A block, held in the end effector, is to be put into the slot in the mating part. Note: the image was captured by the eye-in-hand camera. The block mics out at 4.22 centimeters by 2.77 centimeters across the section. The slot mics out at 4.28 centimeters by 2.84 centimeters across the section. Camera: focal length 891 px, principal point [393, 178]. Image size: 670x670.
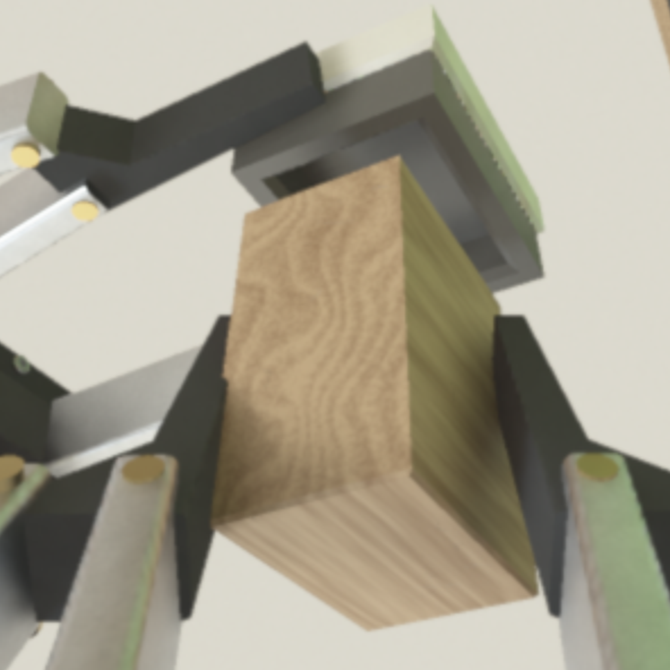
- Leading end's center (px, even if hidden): [380, 259]
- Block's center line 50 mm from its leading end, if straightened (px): [385, 549]
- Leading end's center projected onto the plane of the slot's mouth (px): [379, 201]
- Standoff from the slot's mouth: 13.8 mm
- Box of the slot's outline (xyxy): [274, 127, 509, 310]
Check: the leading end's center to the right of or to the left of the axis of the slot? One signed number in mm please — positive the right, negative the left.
-3.4
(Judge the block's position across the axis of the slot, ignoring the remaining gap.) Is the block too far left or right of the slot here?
left
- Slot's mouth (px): [398, 228]
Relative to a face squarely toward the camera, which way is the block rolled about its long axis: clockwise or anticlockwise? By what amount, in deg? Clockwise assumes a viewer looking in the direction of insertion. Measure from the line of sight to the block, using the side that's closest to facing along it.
Anticlockwise, 26 deg
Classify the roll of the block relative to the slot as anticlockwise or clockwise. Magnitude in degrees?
0 deg
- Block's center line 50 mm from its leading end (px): [385, 549]
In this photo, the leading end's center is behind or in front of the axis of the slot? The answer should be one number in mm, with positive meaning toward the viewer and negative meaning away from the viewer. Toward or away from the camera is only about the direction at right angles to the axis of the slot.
7.6
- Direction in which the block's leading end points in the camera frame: [-0.02, -0.70, 0.71]
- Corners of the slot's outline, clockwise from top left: [274, 182], [417, 127], [509, 270], [382, 310]
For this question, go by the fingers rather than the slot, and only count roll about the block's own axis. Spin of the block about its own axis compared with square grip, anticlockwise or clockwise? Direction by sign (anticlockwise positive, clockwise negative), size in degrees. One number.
27
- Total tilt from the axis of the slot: 0 deg
